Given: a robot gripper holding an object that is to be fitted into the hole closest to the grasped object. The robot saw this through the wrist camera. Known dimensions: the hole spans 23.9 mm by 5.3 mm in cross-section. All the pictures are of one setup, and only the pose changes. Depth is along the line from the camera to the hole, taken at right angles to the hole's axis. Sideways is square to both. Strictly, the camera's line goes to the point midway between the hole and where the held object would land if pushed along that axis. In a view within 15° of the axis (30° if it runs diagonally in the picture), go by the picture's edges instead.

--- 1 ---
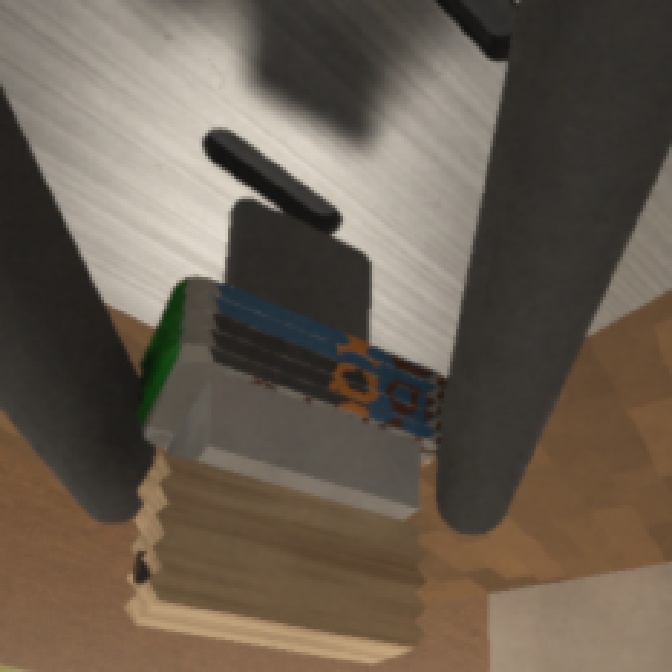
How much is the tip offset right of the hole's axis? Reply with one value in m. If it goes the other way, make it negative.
+0.005
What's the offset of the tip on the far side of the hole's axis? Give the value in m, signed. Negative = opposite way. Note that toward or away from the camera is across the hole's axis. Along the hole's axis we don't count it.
-0.003
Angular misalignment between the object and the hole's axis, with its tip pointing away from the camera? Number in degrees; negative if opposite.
0
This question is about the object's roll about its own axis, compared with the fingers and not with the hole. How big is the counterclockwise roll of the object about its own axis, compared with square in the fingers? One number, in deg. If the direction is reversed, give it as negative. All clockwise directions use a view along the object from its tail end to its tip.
-30
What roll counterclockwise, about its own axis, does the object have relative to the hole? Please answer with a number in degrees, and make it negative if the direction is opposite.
+11
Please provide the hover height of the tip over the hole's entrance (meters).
0.012

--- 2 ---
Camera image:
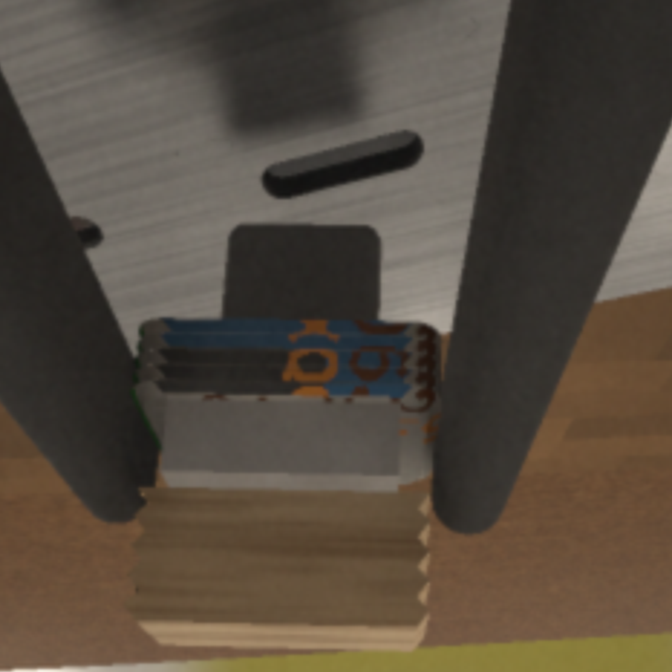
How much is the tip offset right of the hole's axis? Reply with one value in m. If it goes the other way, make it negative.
-0.006
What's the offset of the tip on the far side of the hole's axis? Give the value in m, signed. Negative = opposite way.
+0.002
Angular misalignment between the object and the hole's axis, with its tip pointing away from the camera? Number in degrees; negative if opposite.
+2
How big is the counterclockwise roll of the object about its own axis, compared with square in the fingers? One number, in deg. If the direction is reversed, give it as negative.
+1
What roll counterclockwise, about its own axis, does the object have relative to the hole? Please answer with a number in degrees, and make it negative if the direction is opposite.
-11
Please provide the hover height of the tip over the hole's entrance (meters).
0.010

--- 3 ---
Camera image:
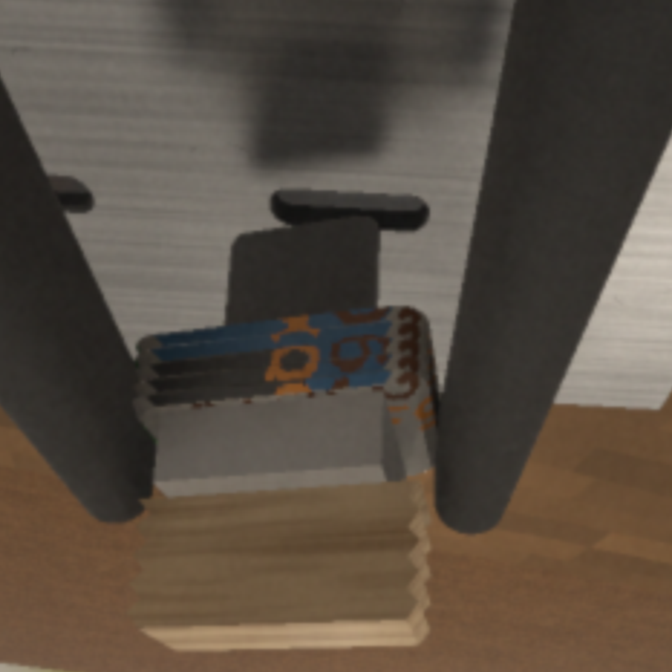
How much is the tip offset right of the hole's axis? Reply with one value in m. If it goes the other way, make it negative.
-0.006
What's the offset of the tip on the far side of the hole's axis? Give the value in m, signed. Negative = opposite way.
-0.002
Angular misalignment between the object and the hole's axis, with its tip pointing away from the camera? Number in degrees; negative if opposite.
-2
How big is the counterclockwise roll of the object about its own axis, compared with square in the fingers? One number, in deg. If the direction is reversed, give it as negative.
+12
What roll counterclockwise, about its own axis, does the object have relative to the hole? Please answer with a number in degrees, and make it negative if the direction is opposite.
+12
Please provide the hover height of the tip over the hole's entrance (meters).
0.008

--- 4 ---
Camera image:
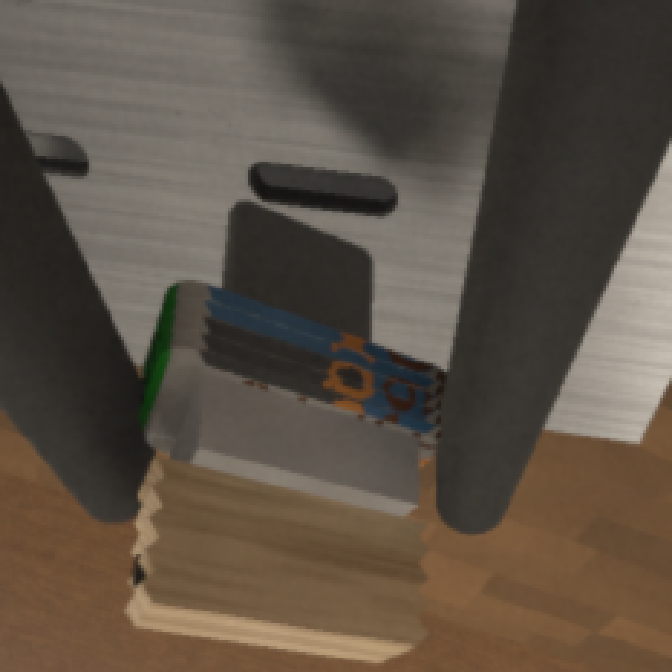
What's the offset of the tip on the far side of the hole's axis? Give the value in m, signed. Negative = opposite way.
-0.003
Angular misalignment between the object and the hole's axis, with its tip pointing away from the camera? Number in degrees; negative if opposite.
-7
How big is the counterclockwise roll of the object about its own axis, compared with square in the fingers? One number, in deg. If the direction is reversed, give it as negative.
-26
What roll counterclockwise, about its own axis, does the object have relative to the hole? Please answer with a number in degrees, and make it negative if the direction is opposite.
-28
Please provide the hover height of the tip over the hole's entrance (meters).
0.016

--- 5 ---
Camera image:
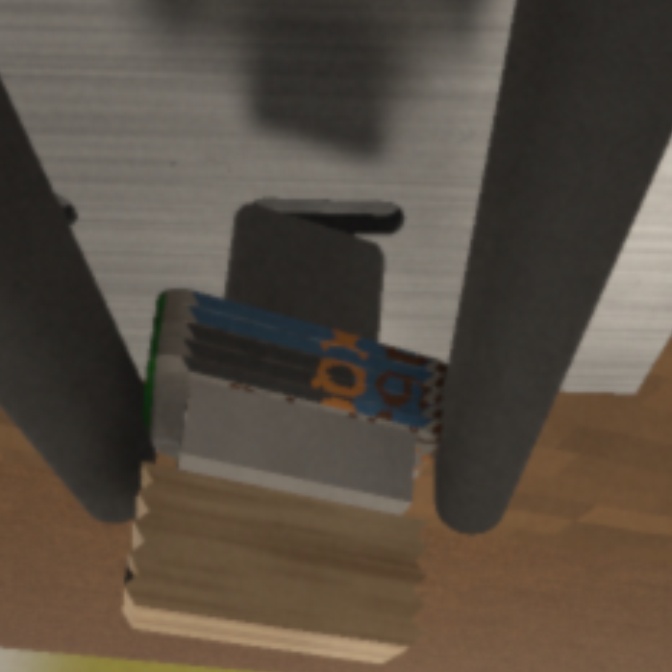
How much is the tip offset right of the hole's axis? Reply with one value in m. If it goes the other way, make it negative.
-0.002
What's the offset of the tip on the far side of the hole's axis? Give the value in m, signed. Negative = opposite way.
-0.006
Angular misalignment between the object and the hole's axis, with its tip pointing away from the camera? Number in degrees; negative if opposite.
-1
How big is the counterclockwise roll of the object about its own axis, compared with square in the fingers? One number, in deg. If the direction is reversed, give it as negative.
-18
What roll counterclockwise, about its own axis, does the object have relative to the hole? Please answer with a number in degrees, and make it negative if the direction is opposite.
-18
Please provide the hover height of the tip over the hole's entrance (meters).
0.009

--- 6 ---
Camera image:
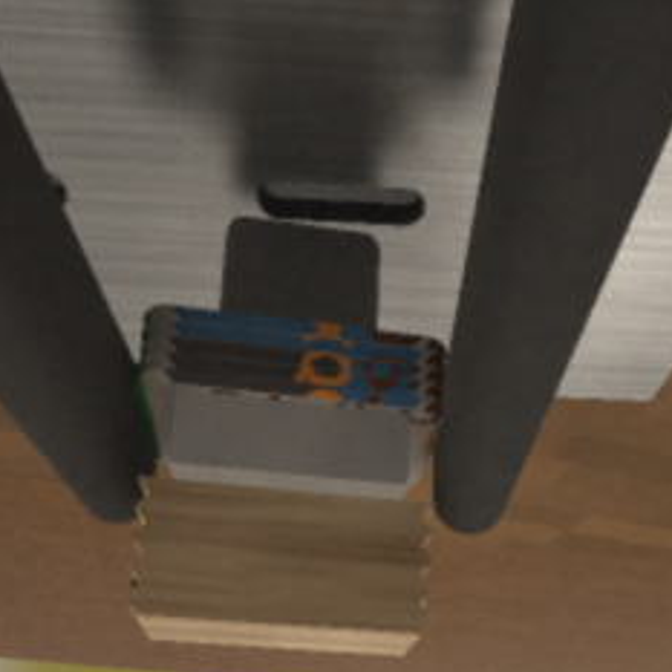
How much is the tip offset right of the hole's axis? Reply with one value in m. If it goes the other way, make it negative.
-0.005
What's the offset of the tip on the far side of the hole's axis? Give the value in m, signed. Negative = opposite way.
+0.002
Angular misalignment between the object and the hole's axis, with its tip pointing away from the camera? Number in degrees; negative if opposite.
-1
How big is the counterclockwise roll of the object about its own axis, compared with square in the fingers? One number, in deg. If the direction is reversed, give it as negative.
-8
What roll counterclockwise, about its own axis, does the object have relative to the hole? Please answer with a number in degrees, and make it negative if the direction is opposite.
-5
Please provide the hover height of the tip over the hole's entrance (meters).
0.004
